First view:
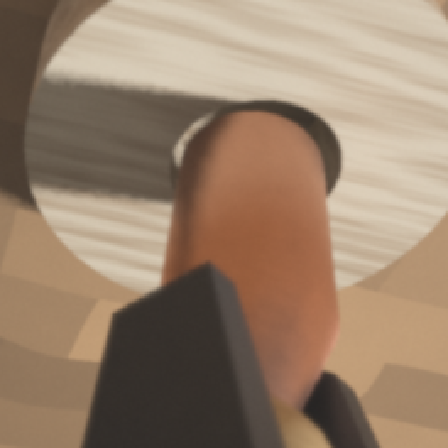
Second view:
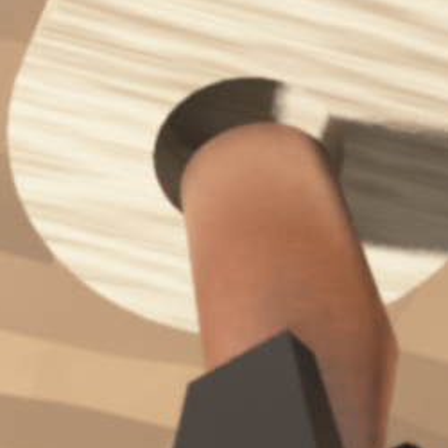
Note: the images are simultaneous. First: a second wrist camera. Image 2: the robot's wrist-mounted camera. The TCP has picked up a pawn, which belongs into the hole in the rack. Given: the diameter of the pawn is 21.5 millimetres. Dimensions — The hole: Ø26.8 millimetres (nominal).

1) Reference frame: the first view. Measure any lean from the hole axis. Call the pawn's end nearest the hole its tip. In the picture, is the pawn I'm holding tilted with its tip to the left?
No
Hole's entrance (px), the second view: x=248, y=162
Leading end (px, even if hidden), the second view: x=256, y=183
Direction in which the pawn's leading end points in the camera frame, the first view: [0.14, -0.57, 0.81]
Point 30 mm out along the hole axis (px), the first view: x=282, y=324
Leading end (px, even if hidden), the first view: x=250, y=170
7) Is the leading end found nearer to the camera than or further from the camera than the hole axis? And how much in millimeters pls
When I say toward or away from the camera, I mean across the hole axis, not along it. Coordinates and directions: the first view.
2.1 mm nearer
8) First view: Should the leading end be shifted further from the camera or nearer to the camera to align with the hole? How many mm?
2.1 mm further
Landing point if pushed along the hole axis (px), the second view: x=256, y=173
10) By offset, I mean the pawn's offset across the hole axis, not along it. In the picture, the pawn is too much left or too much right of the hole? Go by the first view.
Too much left
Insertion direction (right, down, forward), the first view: [0.01, -0.64, 0.77]
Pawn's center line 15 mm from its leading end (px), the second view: x=275, y=260
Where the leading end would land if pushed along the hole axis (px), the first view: x=248, y=160
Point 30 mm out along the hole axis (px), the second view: x=254, y=316
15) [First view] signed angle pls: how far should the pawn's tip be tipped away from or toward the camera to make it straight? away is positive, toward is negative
-6°
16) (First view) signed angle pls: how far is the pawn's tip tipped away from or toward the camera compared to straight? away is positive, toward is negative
+6°
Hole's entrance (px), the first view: x=255, y=170
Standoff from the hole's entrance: 2.4 mm
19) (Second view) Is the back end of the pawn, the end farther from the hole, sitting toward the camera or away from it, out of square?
Away from it
